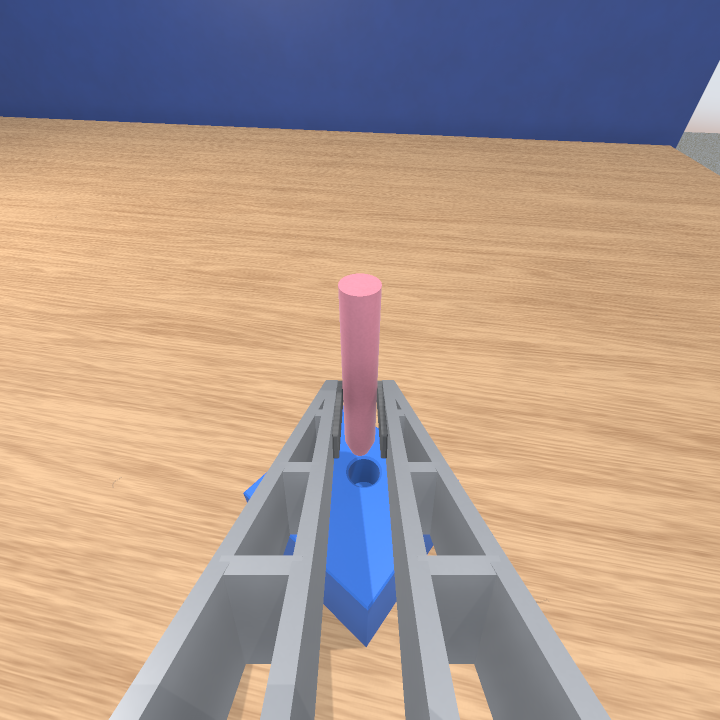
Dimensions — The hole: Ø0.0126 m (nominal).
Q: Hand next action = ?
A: Move the grasped dowel 1.7 mm to the right and 3.1 mm nearer to the camera. Then push it straight in.
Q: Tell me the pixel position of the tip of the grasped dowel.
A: (359, 448)
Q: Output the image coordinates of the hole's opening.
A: (364, 471)
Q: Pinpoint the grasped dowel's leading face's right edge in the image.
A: (369, 448)
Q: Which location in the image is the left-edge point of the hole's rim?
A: (348, 471)
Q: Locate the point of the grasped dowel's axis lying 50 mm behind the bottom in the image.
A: (359, 349)
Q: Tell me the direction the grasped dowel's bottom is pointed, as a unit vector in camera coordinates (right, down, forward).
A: [0.00, 0.74, 0.67]
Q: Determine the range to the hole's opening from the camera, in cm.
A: 15.8 cm
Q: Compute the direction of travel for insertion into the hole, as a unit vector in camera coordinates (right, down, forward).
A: [0.00, 0.74, 0.67]
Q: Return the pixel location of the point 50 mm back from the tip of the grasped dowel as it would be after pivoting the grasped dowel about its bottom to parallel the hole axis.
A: (359, 349)
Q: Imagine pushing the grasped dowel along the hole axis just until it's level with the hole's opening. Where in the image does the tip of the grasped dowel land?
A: (359, 464)
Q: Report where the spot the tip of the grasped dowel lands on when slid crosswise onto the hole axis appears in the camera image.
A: (364, 455)
